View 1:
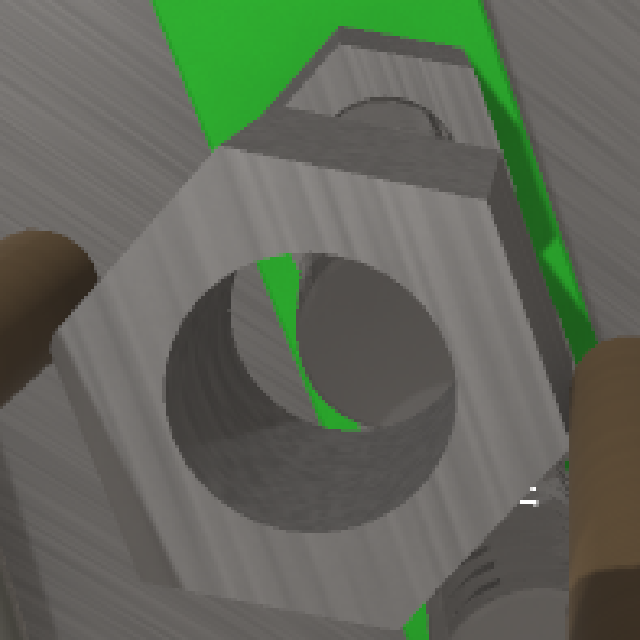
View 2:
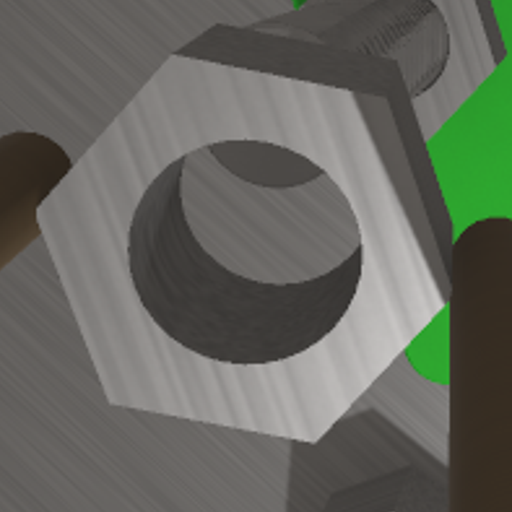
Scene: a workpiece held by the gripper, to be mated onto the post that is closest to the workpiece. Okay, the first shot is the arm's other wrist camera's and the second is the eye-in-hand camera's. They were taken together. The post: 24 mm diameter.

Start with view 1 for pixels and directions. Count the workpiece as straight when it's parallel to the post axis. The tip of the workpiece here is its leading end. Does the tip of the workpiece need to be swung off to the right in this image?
No.

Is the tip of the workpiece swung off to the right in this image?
Yes.

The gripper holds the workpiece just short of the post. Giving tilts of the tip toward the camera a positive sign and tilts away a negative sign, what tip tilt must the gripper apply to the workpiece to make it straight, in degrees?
+3°

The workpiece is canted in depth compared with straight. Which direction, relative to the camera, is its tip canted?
Away from the camera

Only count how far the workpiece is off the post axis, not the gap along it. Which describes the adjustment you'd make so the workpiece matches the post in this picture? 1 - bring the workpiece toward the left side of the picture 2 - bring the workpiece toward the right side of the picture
2

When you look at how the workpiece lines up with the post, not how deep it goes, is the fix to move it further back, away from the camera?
Yes
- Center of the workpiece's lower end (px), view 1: (352, 313)
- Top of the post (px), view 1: (403, 336)
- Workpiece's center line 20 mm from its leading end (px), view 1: (311, 392)
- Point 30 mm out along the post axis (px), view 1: (418, 469)
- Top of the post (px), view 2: (272, 106)
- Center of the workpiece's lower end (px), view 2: (278, 190)
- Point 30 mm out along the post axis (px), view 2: (174, 159)
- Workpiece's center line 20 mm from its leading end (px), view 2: (246, 252)
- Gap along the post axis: 12.6 mm
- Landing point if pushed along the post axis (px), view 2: (310, 165)
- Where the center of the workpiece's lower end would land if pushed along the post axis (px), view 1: (352, 270)

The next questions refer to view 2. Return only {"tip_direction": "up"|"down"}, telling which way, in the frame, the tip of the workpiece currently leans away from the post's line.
{"tip_direction": "up"}
